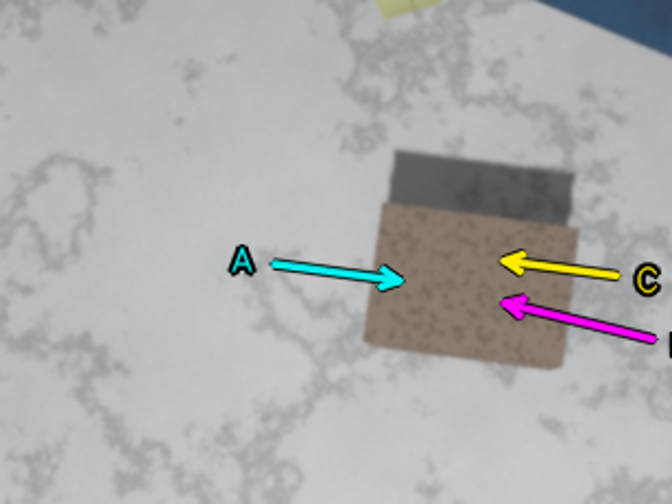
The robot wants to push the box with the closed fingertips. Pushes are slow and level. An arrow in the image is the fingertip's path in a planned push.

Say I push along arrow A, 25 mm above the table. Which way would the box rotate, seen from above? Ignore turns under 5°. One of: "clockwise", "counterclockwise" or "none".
none

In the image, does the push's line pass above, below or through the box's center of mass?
Through it

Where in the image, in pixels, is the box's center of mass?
[470, 291]

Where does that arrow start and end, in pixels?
From [274, 264] to [399, 280]
